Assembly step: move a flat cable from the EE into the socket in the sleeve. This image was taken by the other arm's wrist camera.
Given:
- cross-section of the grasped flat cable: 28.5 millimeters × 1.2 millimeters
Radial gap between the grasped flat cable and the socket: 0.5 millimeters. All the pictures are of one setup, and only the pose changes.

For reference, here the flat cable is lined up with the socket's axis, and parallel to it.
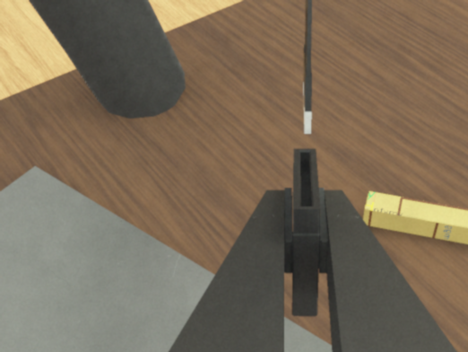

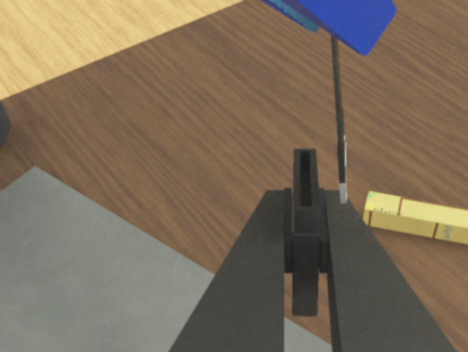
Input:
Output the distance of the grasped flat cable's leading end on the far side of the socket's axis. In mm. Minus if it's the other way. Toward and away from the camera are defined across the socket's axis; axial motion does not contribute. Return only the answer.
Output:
0.7
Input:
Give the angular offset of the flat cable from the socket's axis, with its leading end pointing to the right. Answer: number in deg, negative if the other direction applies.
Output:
5.8

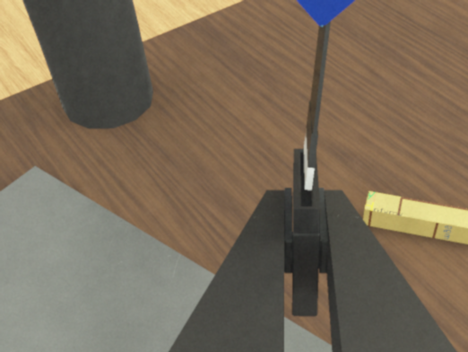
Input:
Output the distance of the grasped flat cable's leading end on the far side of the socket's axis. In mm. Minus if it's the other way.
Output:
-5.2
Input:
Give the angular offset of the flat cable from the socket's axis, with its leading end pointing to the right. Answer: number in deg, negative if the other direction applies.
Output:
-5.5

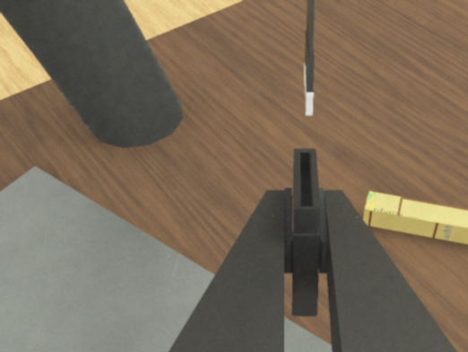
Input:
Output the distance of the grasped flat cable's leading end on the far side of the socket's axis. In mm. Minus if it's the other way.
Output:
0.0
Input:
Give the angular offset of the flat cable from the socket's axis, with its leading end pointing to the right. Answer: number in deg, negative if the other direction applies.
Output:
-0.5
